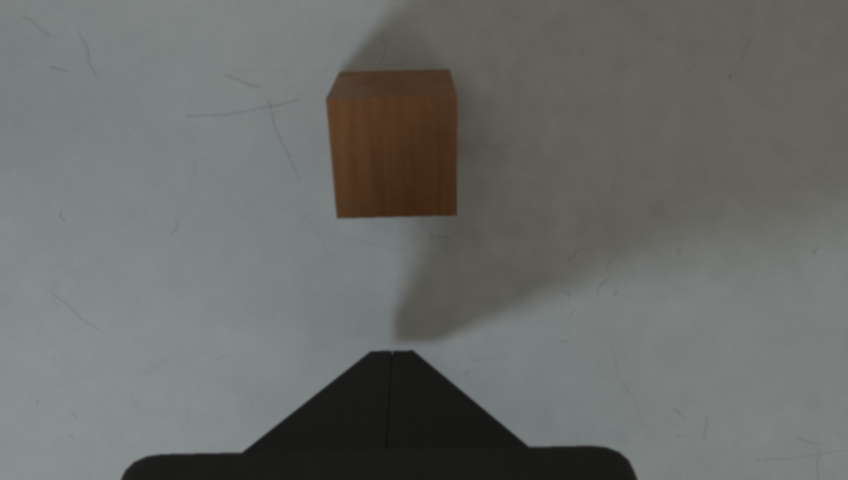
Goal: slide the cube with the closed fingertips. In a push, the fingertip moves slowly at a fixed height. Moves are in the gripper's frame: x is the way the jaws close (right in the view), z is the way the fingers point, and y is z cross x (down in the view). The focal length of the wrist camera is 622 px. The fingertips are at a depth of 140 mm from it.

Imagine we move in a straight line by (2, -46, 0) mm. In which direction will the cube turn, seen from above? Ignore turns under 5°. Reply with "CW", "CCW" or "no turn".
no turn

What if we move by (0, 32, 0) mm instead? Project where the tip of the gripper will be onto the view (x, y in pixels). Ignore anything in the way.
(396, 464)
